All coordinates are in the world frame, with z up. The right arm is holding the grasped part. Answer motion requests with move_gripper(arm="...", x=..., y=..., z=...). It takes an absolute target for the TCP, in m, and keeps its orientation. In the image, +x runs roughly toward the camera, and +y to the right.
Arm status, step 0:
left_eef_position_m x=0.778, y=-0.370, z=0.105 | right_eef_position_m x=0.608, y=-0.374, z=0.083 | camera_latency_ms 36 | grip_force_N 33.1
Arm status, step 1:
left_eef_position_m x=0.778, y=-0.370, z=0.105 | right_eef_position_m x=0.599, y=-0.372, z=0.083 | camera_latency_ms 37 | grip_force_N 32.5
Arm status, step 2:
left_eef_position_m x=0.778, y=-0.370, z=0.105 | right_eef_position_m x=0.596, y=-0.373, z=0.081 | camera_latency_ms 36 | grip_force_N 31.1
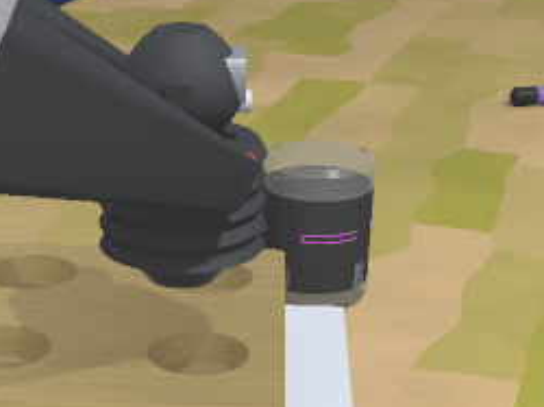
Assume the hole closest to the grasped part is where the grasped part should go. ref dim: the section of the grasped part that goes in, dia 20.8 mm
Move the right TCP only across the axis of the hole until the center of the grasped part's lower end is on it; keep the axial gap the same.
move_gripper(arm="right", x=0.600, y=-0.369, z=0.081)
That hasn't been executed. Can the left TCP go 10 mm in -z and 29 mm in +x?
move_gripper(arm="left", x=0.807, y=-0.370, z=0.095)
